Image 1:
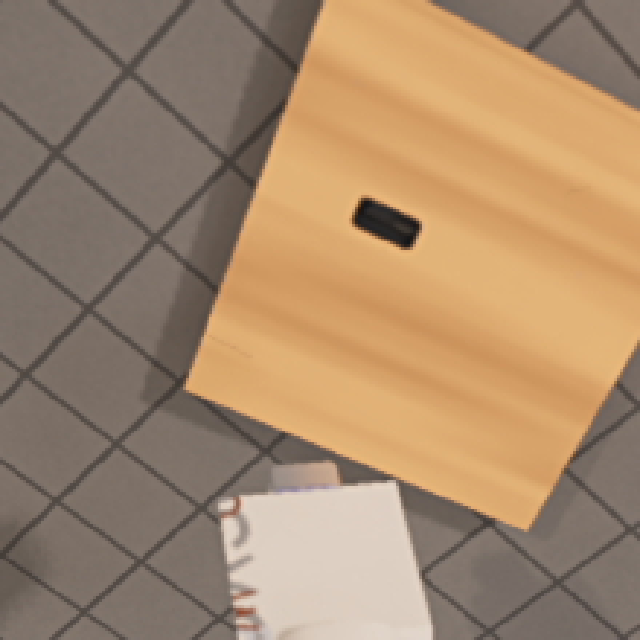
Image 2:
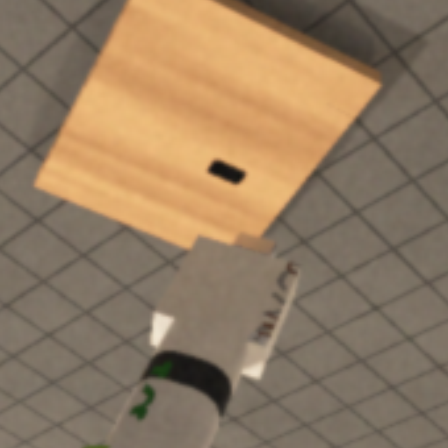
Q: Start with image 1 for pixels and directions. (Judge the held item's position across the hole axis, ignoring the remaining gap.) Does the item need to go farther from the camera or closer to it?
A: Closer to the camera, by 12.4 mm.
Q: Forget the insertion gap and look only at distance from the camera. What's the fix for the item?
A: Move it toward the camera.
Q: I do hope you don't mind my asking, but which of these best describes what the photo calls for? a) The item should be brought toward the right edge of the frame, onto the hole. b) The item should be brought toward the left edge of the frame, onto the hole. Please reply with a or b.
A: a
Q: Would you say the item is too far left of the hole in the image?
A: Yes
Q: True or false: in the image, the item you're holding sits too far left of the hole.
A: True
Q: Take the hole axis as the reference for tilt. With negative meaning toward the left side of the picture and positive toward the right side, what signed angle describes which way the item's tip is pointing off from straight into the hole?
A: -16.9°
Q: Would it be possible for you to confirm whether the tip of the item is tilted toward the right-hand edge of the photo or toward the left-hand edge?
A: It is tilted toward the left-hand edge.
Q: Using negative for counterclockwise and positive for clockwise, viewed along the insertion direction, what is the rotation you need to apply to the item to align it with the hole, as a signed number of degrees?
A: +22.4°
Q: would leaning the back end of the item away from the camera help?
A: no
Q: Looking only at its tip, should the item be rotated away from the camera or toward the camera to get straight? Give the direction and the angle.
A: Away from the camera, 1.5°
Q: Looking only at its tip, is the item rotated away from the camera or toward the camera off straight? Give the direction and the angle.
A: Toward the camera, 1.5°
